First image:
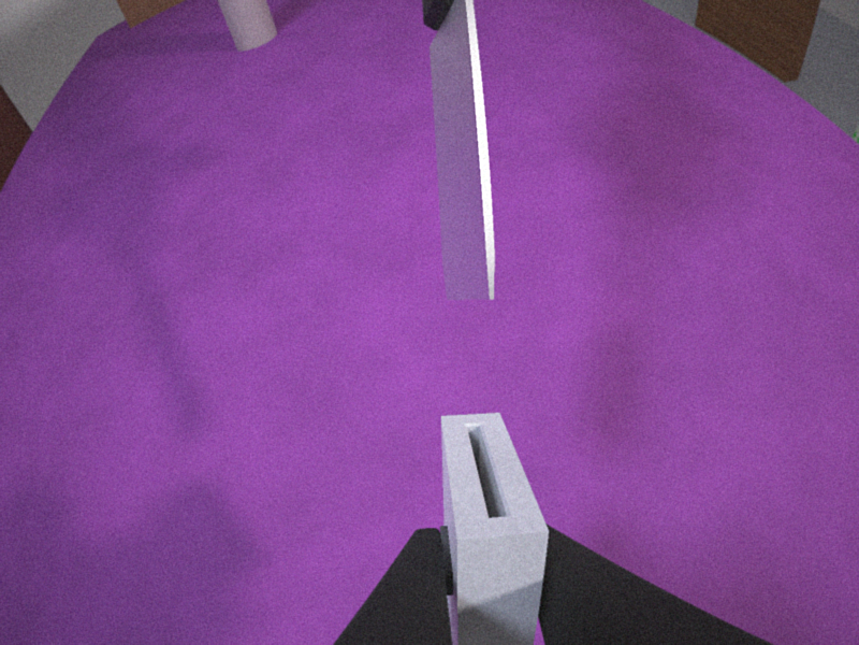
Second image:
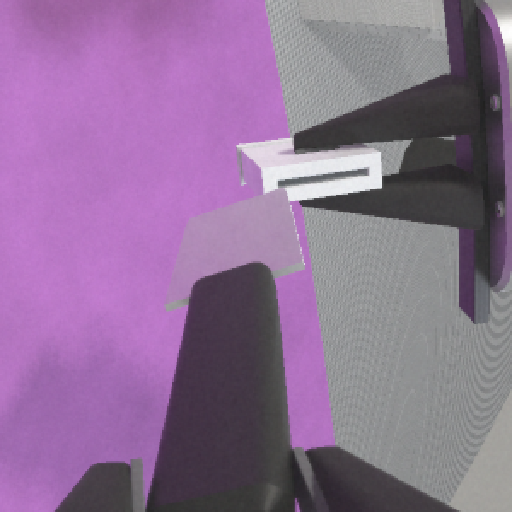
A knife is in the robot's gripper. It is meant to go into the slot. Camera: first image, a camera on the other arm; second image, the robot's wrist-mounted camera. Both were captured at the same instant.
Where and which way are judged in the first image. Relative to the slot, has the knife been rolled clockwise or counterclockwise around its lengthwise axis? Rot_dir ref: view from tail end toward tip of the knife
Counterclockwise

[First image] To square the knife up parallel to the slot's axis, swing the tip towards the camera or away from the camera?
Away

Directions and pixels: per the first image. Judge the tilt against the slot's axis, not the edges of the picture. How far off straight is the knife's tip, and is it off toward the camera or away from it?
9°, toward the camera

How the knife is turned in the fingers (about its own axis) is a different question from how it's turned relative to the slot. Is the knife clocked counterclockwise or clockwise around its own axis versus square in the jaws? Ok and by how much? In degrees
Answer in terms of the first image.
Counterclockwise, 18°
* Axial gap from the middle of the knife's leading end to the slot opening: 20.4 mm
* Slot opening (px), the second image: (323, 178)
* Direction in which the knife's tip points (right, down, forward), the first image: [0.05, 1.00, 0.06]
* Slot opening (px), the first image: (483, 462)
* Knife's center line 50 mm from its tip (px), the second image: (235, 263)
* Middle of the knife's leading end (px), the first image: (467, 299)
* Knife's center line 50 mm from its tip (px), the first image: (452, 71)

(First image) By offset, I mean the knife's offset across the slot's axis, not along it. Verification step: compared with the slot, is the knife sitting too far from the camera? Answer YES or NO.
YES

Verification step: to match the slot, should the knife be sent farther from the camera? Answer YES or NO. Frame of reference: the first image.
NO
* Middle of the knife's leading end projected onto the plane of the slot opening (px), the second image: (226, 189)
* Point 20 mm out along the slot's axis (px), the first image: (483, 338)

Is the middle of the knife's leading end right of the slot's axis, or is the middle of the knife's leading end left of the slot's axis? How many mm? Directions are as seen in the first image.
Left, 2.7 mm
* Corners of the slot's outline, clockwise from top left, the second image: (277, 181), (367, 168), (368, 175), (278, 188)

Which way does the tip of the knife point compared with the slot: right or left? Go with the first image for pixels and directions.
Right

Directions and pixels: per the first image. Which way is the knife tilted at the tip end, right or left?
Right
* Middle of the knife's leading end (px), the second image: (237, 203)
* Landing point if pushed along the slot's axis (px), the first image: (468, 393)

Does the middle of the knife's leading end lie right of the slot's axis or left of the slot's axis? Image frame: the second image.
Left

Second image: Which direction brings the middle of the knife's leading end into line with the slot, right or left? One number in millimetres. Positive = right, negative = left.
29.7

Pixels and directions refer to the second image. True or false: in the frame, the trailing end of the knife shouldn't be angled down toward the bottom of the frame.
True

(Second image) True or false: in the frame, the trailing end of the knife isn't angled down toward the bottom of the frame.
False
